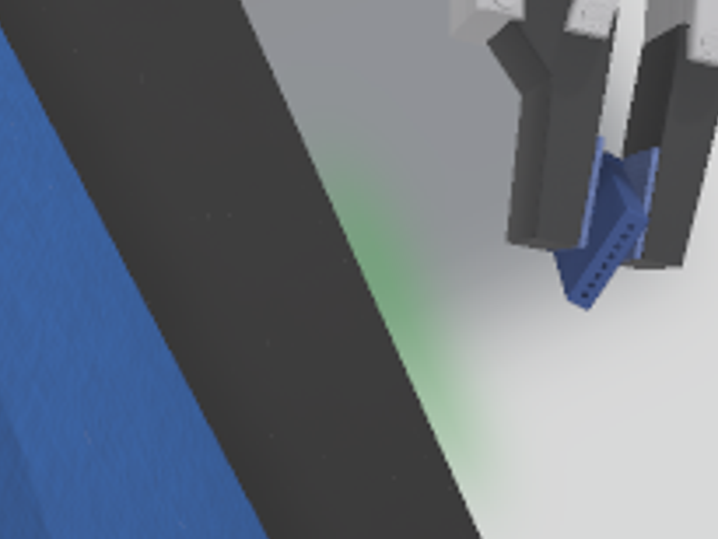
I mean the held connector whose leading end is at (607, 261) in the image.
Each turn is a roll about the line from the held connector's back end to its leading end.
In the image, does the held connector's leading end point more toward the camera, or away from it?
Toward
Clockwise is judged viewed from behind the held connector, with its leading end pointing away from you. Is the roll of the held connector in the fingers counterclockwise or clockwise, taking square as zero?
Counterclockwise
